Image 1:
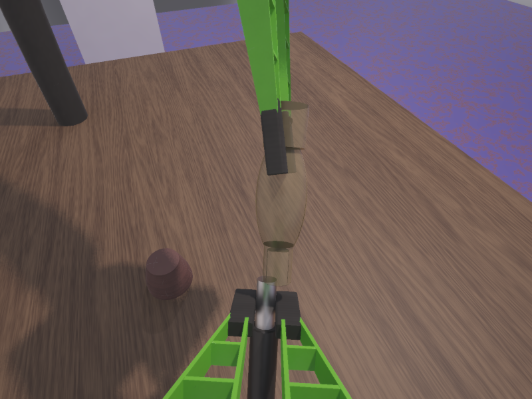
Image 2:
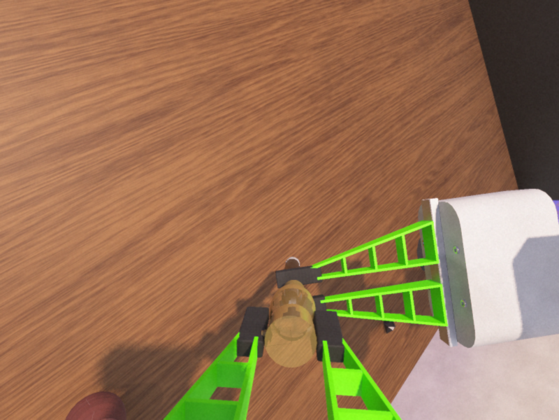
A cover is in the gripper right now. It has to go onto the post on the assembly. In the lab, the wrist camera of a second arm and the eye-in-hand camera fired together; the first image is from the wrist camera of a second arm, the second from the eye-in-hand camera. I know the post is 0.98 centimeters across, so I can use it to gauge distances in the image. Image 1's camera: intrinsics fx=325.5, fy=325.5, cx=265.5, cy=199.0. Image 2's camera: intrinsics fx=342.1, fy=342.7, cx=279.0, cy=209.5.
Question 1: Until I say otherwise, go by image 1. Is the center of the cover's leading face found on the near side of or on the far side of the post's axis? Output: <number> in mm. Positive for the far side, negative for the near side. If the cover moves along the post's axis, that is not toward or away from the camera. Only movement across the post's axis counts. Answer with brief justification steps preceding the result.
Image 1: leading end at [276, 281], post at [267, 279]
Image 2: leading end at [293, 290], post at [290, 298]
Let g be the gap along the axis, d the offset away from image 1's camera, and s the offset to the right in image 1
s ≈ 4.7 mm
In image 1 it looks -0.7 mm out along the axis: 0.94 g + 0.34 d - 0.01 s = -0.7
In image 2 it looks 1.8 mm across the axis (right is positive): -0.98 d - 0.18 s = 1.8
Solving: g = 0.3 mm, d = -2.7 mm
So: -2.7
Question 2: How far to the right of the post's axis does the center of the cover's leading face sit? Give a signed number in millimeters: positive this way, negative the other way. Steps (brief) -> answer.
Leading end at [276, 281], post at [267, 279]
Gap along the axis ≈ 0.2 mm
Pushed straight on, it lands at [276, 281]
Its miss has a component of 9.7 px right
Scale that way ≈ 2.04 px/mm
Offset = 9.7 / 2.04 = 4.8 mm
So: 4.8
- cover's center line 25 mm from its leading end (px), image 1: [279, 230]
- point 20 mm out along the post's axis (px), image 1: [269, 239]
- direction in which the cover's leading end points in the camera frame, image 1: [-0.05, 0.99, 0.10]
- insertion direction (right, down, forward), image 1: [-0.05, 0.99, 0.10]
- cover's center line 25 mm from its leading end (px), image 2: [293, 301]
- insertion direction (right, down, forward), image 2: [0.05, -0.01, 1.00]
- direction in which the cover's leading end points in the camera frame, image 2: [0.06, -0.01, 1.00]
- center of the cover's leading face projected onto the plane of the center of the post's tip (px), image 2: [293, 290]
